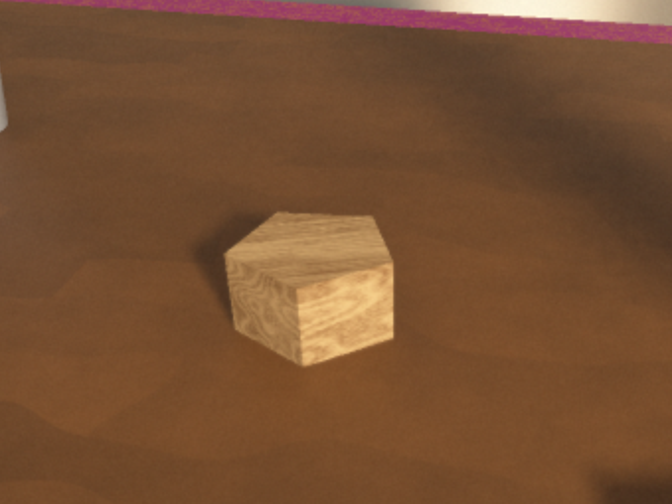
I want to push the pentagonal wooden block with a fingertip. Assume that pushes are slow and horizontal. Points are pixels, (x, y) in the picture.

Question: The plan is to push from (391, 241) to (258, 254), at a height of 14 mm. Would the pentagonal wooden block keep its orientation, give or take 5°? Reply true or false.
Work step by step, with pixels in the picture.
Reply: In the picture, it goes mostly left.
The center of mass is at (315, 283).
The push's line passes above the center of mass.
Pushing left, above the center of mass, turns it counterclockwise.
Answer: false
